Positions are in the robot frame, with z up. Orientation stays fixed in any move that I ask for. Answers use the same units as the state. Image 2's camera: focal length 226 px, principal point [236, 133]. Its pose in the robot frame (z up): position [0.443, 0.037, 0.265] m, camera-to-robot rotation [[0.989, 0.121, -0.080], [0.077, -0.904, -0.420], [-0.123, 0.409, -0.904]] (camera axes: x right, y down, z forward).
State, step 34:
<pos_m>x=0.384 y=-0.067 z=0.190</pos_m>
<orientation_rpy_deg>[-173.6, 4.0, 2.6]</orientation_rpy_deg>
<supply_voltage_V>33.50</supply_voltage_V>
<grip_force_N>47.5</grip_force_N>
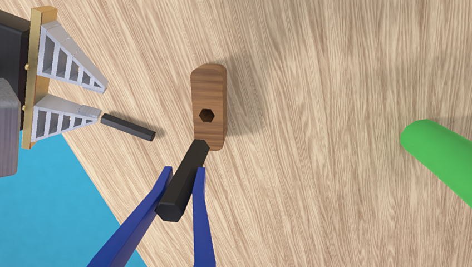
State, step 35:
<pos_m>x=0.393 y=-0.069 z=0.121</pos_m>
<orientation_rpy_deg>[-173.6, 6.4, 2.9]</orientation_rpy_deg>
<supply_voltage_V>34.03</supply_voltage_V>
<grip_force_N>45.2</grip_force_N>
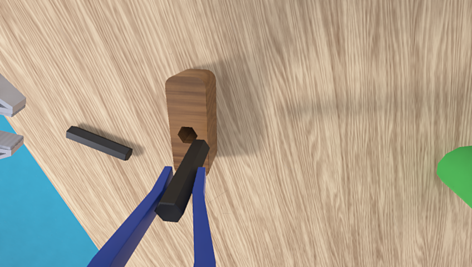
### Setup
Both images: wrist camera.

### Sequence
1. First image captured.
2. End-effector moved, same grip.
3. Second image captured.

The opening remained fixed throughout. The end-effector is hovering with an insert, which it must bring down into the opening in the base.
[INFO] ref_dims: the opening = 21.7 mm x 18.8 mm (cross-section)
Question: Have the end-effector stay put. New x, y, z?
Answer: x=0.393 y=-0.069 z=0.121
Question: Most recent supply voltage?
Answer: 34.03 V
